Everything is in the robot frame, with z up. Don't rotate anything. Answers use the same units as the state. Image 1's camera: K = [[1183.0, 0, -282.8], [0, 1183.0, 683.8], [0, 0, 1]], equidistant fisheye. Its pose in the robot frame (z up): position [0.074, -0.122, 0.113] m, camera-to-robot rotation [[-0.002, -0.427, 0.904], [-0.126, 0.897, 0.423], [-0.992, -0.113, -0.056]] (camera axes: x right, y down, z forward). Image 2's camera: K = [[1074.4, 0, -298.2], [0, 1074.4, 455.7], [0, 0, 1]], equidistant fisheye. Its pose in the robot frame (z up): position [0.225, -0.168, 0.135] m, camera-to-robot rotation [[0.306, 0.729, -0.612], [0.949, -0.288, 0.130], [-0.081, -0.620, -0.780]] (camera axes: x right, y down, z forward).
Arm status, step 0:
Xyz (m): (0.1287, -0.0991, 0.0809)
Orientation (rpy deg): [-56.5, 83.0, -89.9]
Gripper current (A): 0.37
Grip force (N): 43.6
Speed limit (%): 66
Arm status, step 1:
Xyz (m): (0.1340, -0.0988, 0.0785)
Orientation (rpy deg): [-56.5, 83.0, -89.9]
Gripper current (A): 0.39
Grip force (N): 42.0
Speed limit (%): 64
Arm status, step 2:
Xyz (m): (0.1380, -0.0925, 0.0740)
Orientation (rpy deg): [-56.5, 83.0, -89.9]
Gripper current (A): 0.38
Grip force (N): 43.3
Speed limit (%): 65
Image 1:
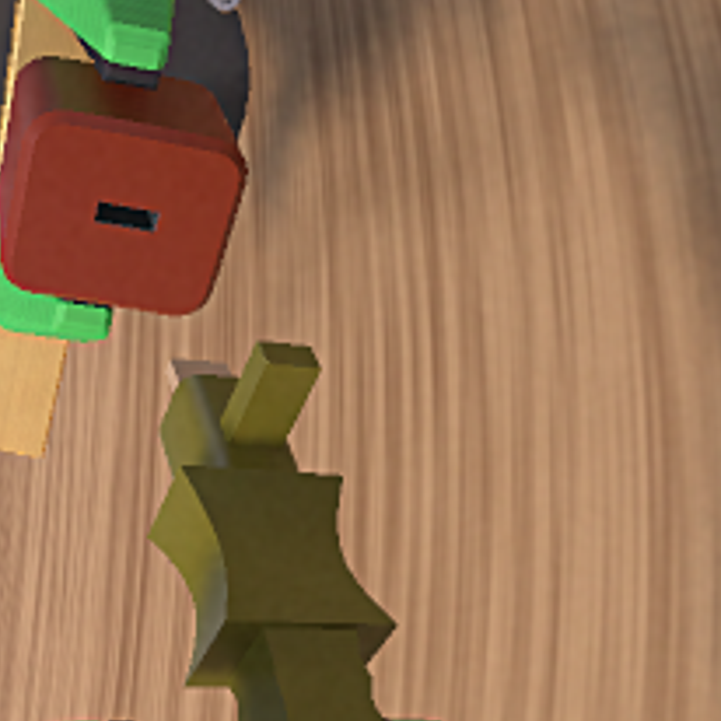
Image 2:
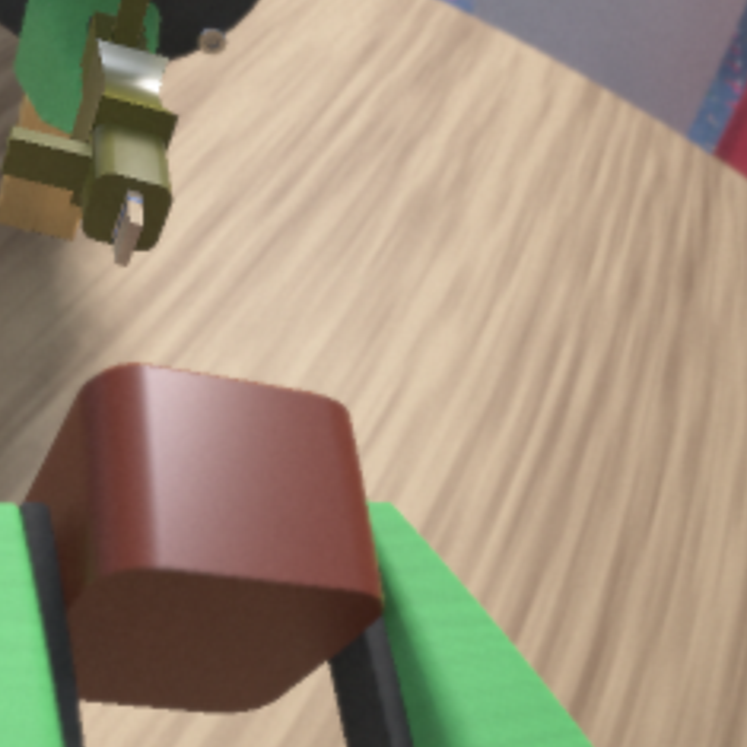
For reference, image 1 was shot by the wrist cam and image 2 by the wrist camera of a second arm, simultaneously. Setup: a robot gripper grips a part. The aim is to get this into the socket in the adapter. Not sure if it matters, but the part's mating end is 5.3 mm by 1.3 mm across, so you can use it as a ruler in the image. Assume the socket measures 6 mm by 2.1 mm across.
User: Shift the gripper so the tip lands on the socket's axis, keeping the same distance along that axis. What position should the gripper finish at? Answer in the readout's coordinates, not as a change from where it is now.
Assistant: (0.1385, -0.0921, 0.0770)
